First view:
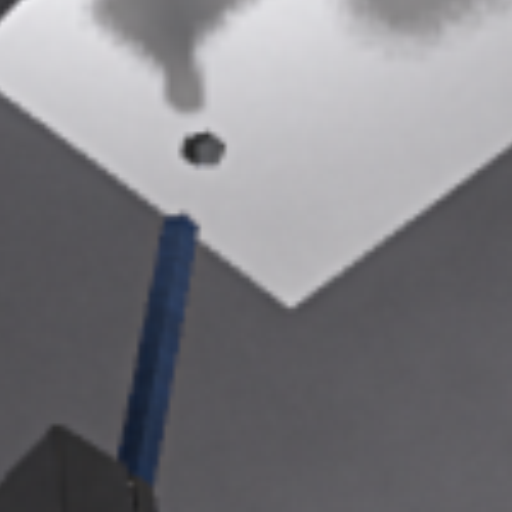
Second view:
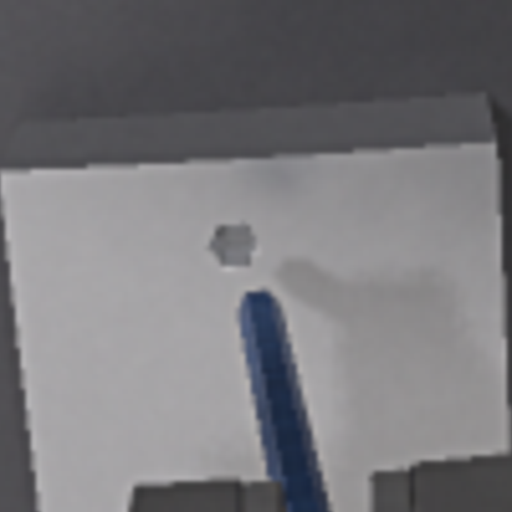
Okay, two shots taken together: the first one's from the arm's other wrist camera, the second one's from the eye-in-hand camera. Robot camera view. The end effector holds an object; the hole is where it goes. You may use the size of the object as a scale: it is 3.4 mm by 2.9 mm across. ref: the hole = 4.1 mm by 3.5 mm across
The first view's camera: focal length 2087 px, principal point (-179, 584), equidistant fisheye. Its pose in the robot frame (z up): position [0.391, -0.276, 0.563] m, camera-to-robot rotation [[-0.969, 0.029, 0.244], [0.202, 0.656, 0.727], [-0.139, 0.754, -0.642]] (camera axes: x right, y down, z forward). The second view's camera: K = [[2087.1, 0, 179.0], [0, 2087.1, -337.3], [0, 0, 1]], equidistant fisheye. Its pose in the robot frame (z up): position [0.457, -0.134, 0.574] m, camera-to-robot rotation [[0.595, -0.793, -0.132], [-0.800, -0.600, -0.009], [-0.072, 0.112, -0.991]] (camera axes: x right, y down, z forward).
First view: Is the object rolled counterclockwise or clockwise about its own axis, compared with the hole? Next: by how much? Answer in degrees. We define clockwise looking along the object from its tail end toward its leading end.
Can't tell exactly from this view: somewhere between 3° clockwise and 27° counterclockwise. I'd look again from closer, or from another side.
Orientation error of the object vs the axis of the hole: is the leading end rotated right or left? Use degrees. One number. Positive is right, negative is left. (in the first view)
5
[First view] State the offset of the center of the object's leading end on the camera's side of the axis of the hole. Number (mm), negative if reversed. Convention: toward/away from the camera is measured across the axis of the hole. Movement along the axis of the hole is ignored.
1.6
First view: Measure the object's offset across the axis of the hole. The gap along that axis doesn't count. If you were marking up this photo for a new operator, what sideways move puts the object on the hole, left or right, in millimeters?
Right, 1.8 mm
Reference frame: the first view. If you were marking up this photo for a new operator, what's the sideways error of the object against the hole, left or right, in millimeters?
Left, 1.8 mm
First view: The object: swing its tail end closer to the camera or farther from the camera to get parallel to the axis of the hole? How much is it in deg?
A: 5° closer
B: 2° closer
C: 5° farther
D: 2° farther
C
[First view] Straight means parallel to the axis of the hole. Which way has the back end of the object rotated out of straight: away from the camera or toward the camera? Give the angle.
Toward the camera, 5°
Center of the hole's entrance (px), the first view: (202, 150)
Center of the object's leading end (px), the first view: (180, 227)
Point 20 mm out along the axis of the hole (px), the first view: (201, 302)
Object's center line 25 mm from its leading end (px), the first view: (144, 423)
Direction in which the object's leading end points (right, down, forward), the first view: [0.23, -0.69, 0.68]
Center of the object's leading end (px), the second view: (259, 307)
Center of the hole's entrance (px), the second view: (234, 246)
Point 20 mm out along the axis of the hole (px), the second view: (221, 351)
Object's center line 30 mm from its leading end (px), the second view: (299, 498)
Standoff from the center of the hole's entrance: 12.6 mm
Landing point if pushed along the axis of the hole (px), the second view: (264, 243)
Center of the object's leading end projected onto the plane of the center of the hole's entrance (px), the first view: (181, 134)
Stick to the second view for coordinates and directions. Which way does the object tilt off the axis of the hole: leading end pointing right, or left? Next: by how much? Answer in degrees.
Left, 7°
